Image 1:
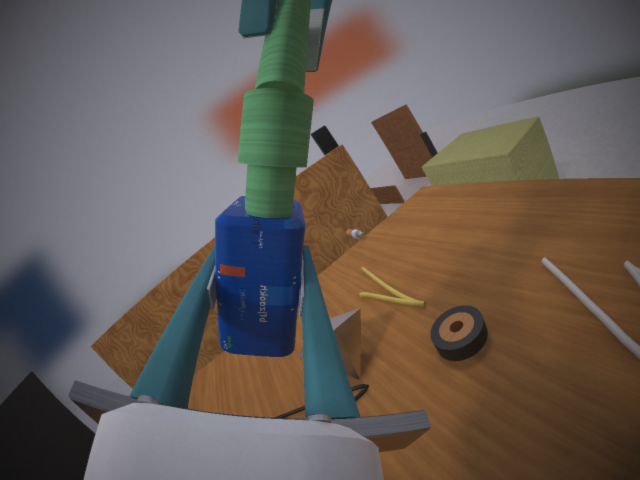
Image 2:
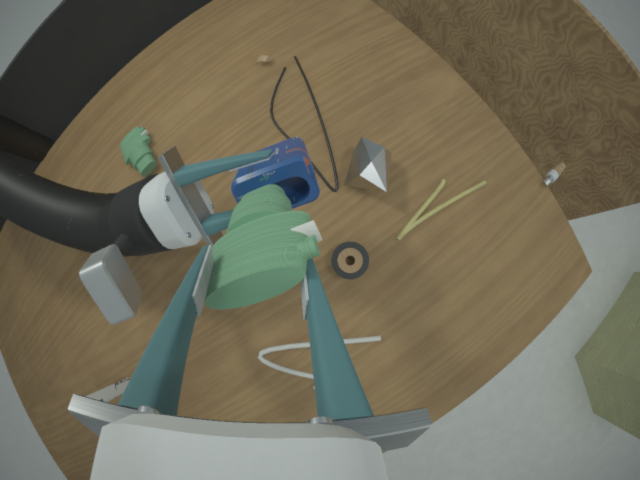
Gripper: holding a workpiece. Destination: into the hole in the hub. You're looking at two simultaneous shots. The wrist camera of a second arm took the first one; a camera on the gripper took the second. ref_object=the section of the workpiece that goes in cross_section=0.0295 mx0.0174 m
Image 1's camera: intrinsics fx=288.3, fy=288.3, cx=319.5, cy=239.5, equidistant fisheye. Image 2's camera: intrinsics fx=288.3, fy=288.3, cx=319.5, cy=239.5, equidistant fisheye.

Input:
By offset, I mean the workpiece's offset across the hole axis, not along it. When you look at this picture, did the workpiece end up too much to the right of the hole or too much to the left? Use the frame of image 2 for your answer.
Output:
left
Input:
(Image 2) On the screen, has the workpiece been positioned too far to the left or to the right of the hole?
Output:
It has been positioned too far to the left.
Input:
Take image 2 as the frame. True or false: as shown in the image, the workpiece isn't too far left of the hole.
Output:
False
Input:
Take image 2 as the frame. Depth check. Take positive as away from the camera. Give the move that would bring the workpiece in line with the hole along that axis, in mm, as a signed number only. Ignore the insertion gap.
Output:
-5.5
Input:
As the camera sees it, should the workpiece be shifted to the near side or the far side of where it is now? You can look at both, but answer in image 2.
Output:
the near side
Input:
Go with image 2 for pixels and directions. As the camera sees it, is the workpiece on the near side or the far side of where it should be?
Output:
the far side
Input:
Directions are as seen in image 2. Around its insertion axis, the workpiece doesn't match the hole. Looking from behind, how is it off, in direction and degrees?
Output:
Counter-clockwise by 2.3°
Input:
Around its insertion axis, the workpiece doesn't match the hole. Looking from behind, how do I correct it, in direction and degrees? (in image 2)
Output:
Clockwise by 2.3°
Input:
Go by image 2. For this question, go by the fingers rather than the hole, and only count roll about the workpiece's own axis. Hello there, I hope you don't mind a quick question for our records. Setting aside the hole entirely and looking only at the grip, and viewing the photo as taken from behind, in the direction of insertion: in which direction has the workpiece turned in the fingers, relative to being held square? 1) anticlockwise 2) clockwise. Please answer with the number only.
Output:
1
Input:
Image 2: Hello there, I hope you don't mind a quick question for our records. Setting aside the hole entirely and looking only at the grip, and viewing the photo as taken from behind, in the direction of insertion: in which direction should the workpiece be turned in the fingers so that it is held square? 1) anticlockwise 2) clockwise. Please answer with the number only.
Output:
2
